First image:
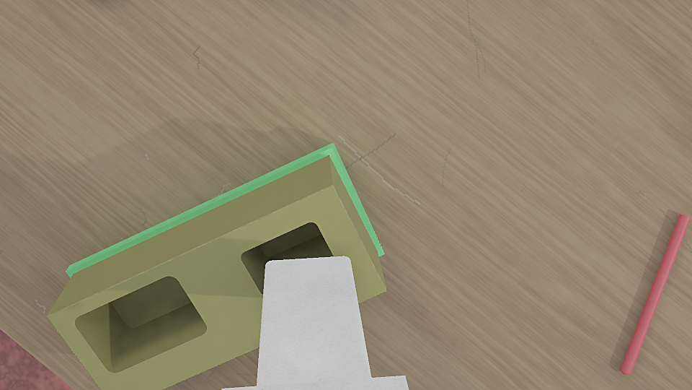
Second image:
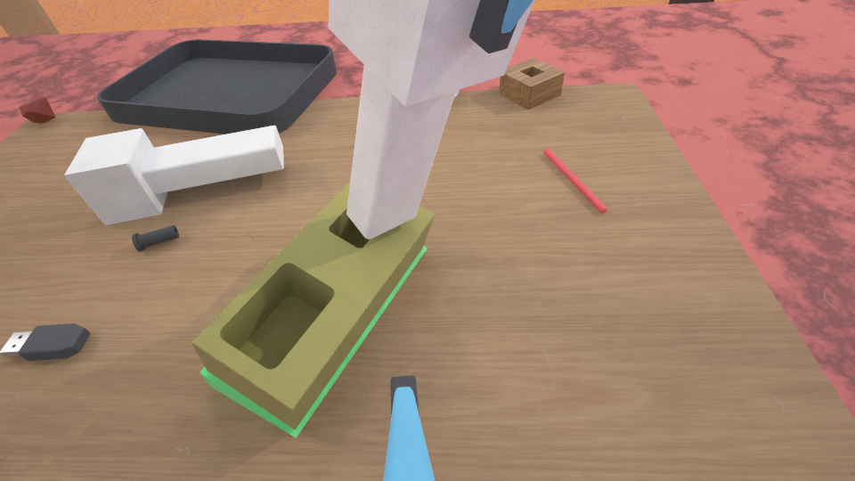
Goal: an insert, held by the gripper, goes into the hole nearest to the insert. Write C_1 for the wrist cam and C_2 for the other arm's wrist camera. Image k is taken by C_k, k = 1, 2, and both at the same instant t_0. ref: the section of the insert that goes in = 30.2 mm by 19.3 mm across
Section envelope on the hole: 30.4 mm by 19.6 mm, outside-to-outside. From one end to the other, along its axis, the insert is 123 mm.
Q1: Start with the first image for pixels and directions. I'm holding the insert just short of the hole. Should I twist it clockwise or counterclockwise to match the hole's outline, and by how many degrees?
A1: Counterclockwise, 23 degrees.
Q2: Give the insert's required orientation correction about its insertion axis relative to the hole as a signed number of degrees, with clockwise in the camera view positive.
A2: -23°
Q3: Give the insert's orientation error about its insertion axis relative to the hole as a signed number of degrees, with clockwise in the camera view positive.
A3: 23°
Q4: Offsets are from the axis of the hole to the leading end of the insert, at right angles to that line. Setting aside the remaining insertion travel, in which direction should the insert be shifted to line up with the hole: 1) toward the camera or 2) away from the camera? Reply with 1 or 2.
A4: 1
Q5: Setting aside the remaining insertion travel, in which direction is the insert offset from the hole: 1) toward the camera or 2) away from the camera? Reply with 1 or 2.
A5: 2
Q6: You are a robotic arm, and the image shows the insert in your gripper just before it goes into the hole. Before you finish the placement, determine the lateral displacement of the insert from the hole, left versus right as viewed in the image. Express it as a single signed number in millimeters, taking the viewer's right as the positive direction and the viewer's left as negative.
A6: +7 mm
